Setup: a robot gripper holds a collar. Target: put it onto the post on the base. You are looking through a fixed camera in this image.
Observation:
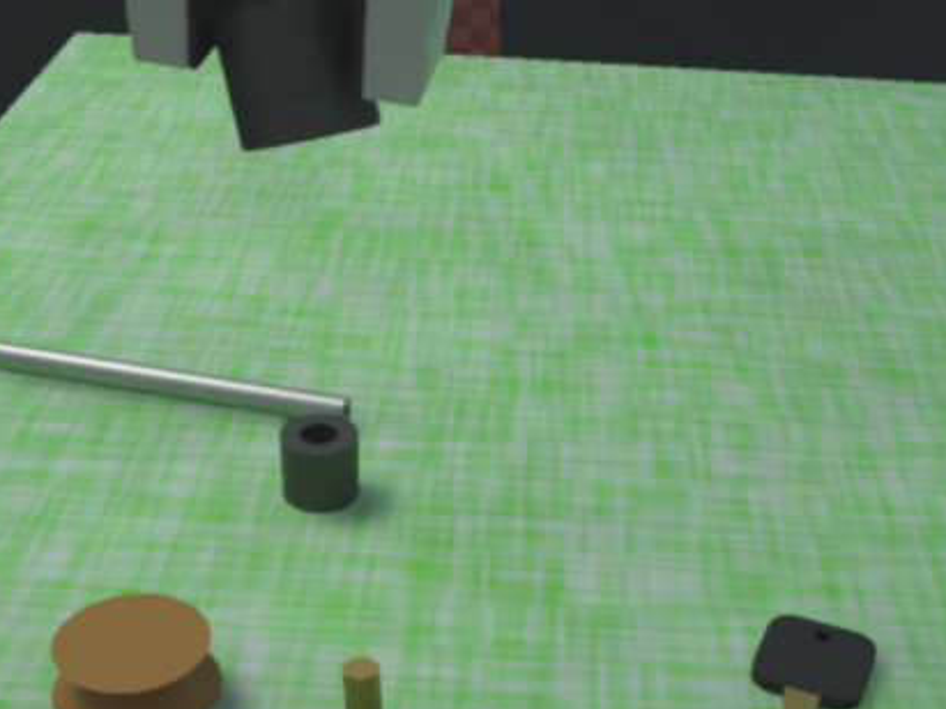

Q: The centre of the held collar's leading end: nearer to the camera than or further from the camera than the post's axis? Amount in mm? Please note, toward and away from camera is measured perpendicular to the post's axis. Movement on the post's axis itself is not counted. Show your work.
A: Leading end at (312,137), post at (360,667)
Gap along the axis ≈ 90.9 mm
Pushed straight on, it lands at (352,663)
Its miss has a component of 5.3 px further from the camera
Scale that way ≈ 3.37 px/mm
Offset = 5.3 / 3.37 = 1.6 mm
=> 1.6 mm further
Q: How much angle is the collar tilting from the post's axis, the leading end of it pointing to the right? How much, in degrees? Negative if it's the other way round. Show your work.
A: Leading end at (312,137)
10 mm back along its center line: (295,64)
If it were straight, that would be at (307,65)
The difference has a component of 11.2 px to the left
At about 7.29 px/mm, that's 11.2 / 7.29 = 1.5 mm
Its tail end leans asin(1.5 / 10) = 9° that way, so its leading end points to the right
=> 9
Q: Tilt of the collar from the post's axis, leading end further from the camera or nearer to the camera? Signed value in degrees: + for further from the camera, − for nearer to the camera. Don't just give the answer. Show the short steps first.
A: If it were straight, the collar would be seen about 74° from end-on
It's seen about 88° from end-on
Its tail end leans 88 - 74 = 14° further from the camera, so its leading end points nearer to the camera
=> -14
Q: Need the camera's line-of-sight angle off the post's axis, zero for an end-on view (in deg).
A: 54
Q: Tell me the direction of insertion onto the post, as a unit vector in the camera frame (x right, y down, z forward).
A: [0.00, 0.85, 0.52]
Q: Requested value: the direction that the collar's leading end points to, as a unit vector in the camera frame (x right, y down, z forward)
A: [0.19, 0.93, 0.32]
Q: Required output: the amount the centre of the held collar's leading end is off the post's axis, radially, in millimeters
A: 2.1
